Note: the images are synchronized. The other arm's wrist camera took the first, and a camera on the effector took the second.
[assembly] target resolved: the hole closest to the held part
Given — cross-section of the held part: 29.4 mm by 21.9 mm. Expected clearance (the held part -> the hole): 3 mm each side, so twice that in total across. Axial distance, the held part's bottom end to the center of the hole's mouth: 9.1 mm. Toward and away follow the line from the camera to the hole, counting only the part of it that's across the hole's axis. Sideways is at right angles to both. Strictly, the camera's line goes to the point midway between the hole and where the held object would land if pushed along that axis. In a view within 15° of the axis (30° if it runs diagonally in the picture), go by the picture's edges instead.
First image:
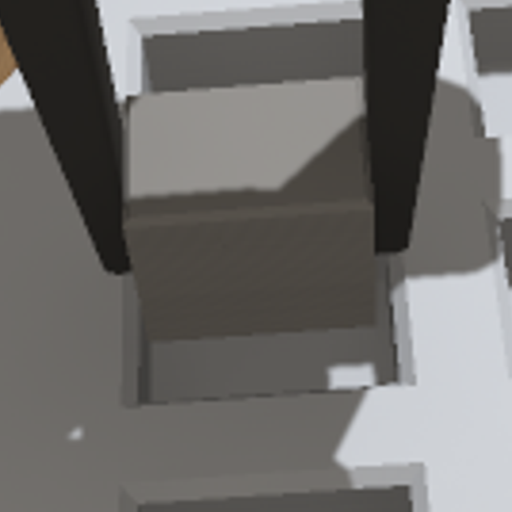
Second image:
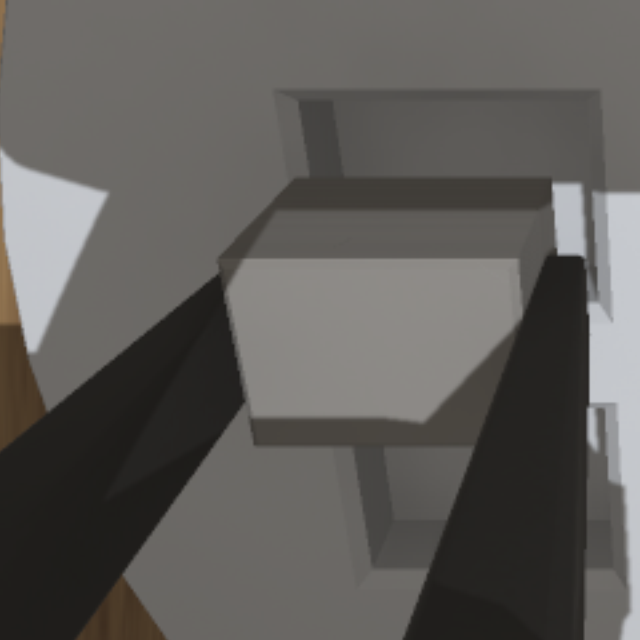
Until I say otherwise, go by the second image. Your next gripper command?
It's lined up and straight, so slide it straight in.
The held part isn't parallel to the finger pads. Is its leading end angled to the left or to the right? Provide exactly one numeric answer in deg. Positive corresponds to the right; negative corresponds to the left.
0
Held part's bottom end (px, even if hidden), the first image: (260, 273)
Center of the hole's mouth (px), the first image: (264, 303)
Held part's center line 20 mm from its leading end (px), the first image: (247, 164)
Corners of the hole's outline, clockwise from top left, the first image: (137, 237), (385, 218), (400, 374), (135, 394)
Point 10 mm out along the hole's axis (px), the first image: (258, 255)
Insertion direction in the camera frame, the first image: [0.07, 0.52, 0.85]
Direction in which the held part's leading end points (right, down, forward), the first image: [0.07, 0.52, 0.85]
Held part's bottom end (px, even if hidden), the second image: (435, 260)
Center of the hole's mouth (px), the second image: (450, 211)
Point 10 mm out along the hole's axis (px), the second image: (430, 245)
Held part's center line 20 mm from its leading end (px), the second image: (387, 344)
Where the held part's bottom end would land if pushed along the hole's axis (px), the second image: (452, 229)
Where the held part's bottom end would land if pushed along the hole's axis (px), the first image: (265, 317)
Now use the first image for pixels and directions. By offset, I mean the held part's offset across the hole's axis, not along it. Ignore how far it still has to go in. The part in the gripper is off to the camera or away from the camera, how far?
To the camera, 2.4 mm.
